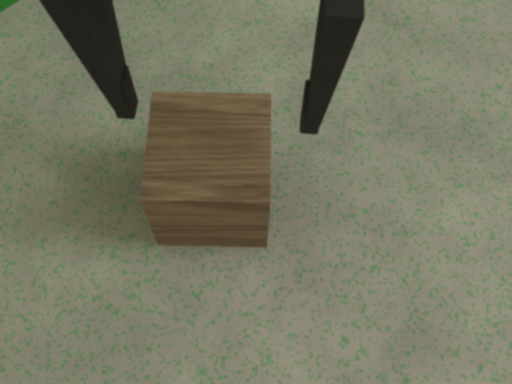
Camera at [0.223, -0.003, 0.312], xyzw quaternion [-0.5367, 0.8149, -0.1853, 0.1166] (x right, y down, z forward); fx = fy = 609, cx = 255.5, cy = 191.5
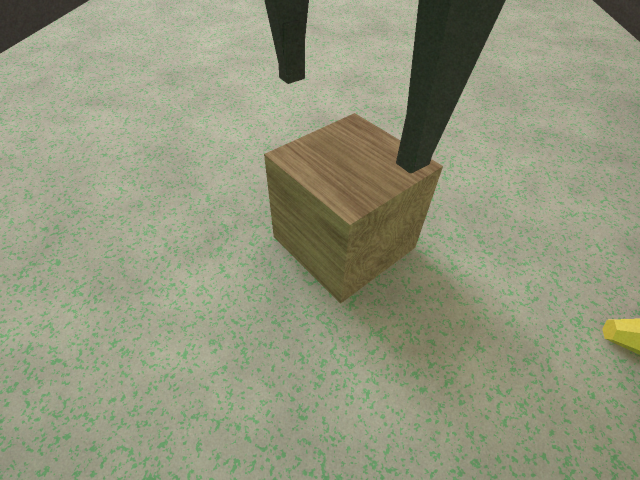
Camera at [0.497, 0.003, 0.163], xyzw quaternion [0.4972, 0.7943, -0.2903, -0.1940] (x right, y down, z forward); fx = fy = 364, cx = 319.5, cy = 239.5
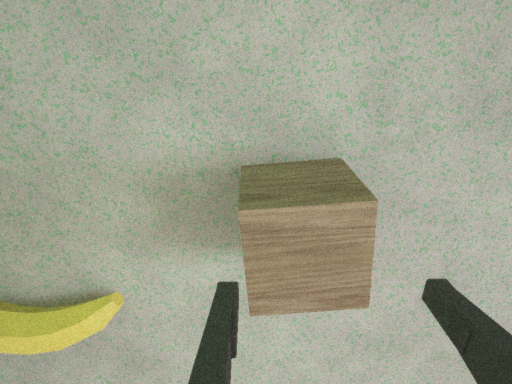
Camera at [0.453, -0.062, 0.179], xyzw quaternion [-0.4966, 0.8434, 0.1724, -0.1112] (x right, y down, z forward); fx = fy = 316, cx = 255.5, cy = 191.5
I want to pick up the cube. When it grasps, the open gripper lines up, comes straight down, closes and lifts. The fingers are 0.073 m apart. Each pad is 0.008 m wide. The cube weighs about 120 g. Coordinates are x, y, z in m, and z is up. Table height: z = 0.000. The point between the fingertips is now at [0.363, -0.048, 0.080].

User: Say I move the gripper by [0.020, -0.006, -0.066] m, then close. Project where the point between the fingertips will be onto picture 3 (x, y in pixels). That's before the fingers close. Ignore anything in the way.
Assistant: [299, 180]

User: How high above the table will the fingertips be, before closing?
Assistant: 0.015 m

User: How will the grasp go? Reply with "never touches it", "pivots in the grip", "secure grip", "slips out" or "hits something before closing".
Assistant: secure grip

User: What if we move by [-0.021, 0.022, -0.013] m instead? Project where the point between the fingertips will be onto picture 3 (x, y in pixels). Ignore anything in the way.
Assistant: [299, 321]

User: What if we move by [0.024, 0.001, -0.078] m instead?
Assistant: [283, 173]

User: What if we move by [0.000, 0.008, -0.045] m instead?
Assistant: [298, 238]

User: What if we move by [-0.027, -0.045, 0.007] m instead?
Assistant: [473, 303]

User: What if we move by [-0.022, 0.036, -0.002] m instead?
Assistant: [275, 352]

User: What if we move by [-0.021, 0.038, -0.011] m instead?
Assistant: [269, 336]

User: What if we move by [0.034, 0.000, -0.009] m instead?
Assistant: [290, 211]
